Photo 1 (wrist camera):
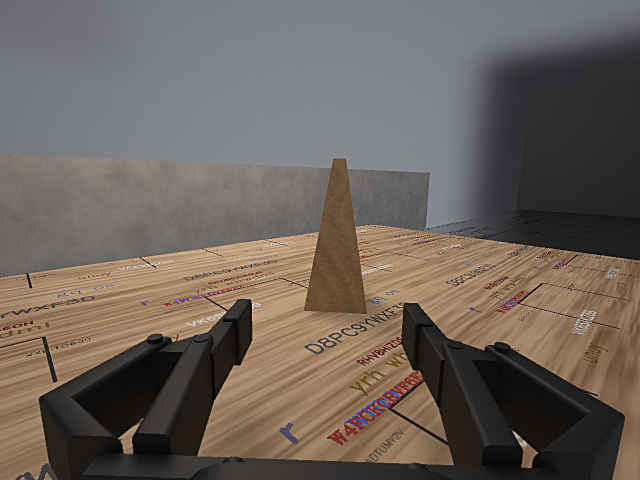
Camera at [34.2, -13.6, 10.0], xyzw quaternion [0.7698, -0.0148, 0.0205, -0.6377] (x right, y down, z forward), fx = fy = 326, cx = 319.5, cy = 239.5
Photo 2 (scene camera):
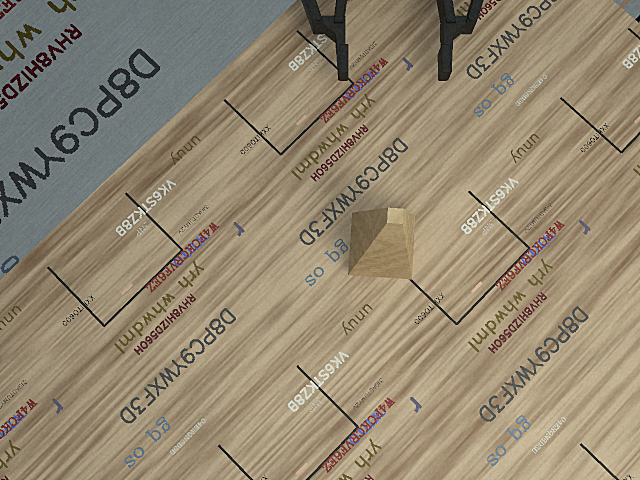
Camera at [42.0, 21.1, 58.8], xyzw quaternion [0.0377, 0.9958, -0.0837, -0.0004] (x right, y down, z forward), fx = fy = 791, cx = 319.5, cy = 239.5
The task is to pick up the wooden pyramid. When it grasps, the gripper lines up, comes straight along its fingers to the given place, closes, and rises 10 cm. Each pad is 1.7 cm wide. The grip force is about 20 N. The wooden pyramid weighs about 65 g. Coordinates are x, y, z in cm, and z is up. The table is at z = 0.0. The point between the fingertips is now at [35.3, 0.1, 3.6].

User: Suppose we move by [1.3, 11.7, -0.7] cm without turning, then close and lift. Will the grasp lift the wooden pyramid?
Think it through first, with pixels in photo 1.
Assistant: Open fingertips: [290, 266] and [373, 268]
Their height above the table: 2.9 cm
Way in: clear.
The fingers overlap it by 2.0 cm from their tips.
Width at the pads: 4.1 cm
Once gripped, the pads press on it about 10° from head-on.
Weight: about 65 g
Center of mass: [337, 259]
The pads can hold that.
Answer: Yes

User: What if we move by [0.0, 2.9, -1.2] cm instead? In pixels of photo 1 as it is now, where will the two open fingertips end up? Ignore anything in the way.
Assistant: [261, 317] and [384, 320]

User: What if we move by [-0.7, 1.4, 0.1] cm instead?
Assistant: [241, 306] and [378, 309]

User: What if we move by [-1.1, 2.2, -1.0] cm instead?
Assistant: [238, 320] and [367, 323]

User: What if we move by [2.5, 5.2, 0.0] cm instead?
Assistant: [306, 283] and [416, 285]
